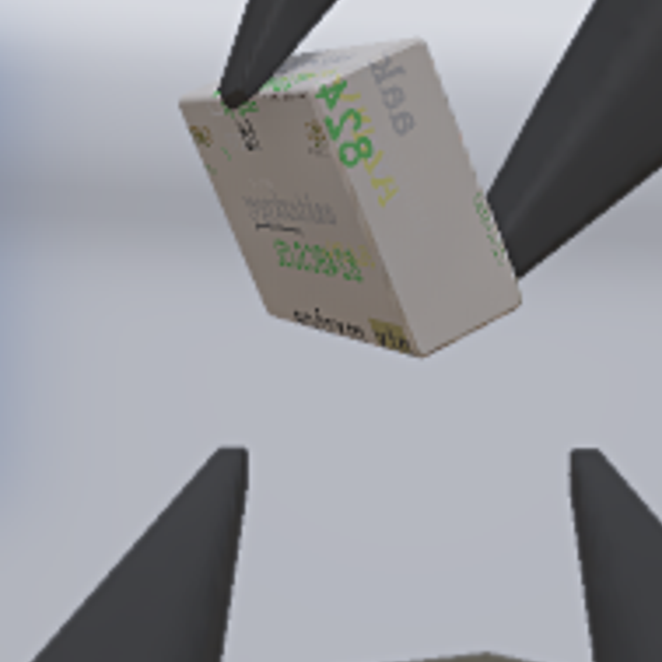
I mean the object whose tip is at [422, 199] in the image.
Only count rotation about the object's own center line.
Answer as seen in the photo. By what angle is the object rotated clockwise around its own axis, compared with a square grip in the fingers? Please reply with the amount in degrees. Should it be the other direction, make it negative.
18
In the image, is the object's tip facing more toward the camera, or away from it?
Toward
